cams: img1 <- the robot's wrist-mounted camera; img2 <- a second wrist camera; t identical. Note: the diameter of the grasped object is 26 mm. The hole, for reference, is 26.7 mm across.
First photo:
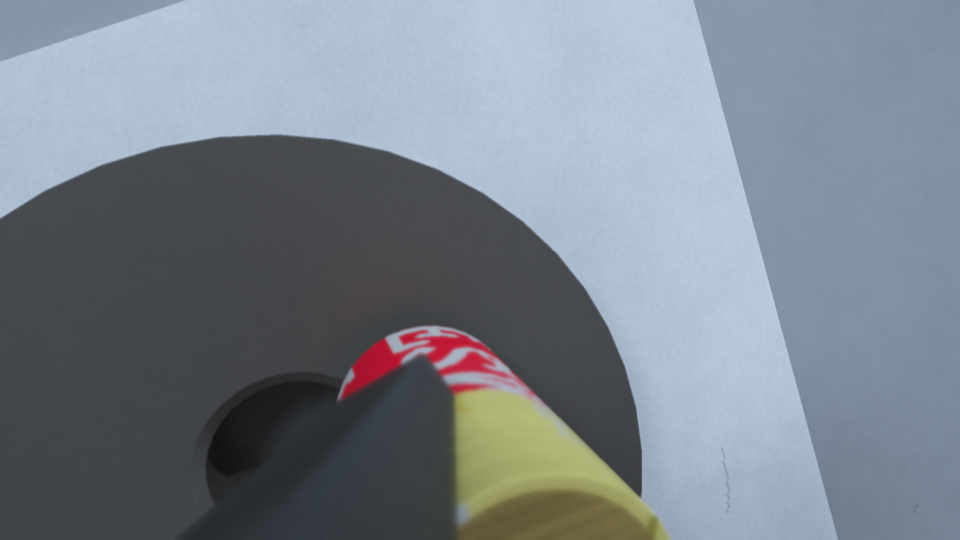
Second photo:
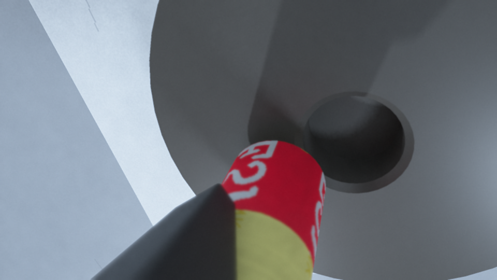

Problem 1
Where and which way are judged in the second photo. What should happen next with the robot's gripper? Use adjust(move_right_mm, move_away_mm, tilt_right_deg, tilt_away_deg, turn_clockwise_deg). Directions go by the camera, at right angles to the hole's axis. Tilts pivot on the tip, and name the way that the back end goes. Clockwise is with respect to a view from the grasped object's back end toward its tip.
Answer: adjust(17.1, -11.8, 0, 0, 0)
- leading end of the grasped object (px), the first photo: (425, 412)
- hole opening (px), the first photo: (298, 470)
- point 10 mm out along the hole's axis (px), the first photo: (300, 500)
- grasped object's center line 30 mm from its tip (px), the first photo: (478, 509)
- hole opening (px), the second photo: (351, 145)
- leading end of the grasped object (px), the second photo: (277, 182)
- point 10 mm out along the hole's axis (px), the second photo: (350, 165)
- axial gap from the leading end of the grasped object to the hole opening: 7.3 mm
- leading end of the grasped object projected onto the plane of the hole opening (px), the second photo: (282, 167)
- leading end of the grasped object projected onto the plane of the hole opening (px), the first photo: (416, 396)

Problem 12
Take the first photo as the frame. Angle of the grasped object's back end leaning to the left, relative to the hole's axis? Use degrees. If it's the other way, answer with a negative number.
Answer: 0
